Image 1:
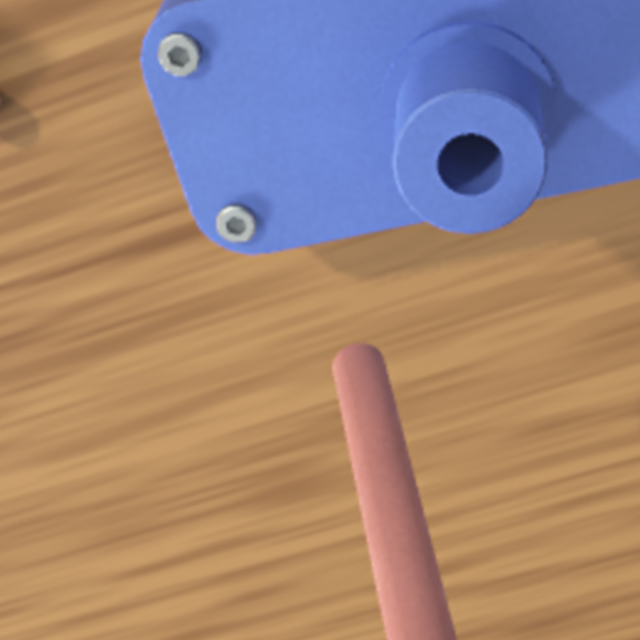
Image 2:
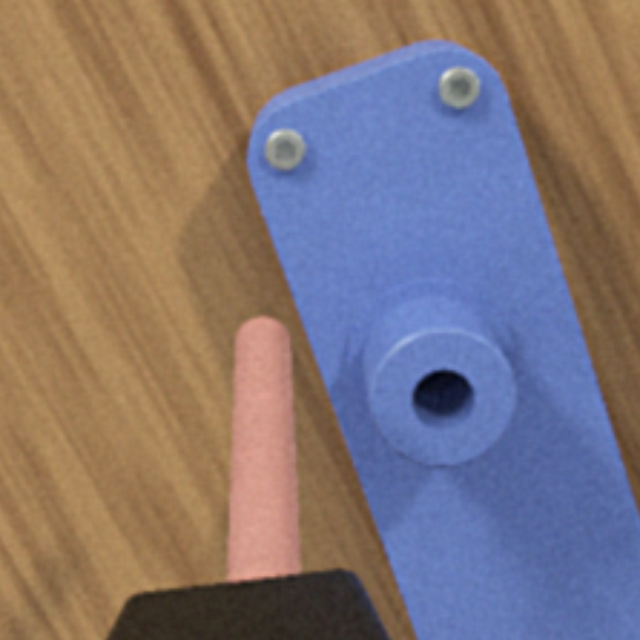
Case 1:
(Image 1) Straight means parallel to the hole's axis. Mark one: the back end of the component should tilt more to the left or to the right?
left

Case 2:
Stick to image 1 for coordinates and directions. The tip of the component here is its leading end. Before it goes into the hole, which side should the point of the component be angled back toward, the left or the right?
It should be angled back toward the right.

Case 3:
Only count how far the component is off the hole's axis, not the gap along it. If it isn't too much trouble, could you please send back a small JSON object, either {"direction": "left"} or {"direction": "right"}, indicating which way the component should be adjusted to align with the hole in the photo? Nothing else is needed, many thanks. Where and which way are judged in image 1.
{"direction": "right"}

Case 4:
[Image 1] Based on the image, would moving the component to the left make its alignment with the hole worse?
Yes

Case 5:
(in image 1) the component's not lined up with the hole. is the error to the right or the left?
to the left

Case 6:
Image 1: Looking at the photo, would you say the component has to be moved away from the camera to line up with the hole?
No

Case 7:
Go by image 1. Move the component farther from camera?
No
